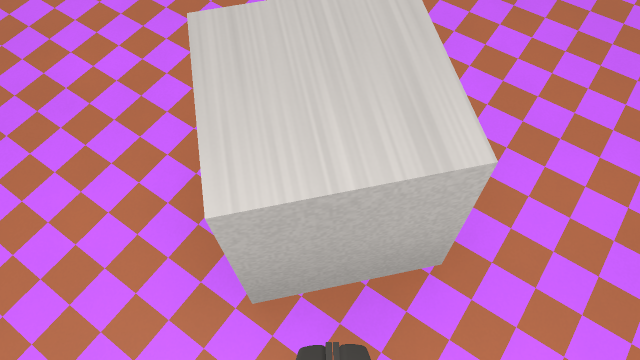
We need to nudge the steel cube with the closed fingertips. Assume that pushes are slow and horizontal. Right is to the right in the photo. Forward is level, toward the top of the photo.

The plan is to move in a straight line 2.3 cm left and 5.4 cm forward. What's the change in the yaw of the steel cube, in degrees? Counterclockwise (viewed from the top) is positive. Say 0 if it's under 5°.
-38

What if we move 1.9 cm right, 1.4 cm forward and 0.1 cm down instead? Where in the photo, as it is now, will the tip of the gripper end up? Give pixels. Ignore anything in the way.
(408, 299)
